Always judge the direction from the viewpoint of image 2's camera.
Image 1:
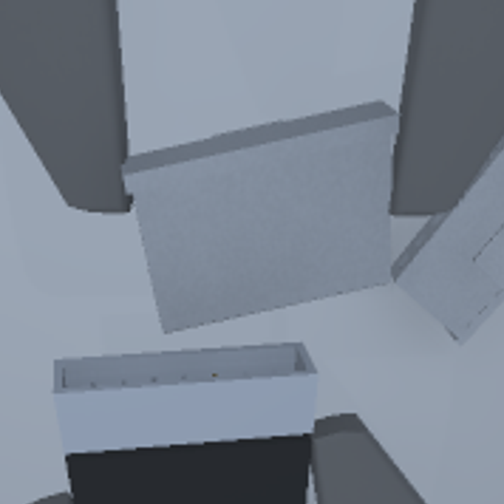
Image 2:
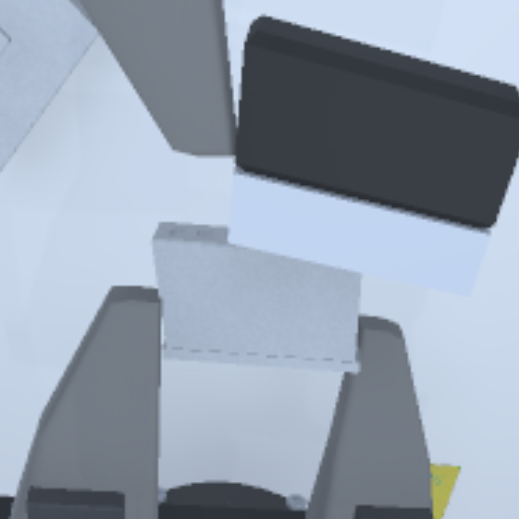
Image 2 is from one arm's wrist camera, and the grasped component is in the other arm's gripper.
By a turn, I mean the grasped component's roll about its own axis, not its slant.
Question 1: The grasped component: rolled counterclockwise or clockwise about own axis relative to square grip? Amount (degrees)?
11° clockwise
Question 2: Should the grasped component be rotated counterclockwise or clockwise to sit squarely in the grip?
Counterclockwise
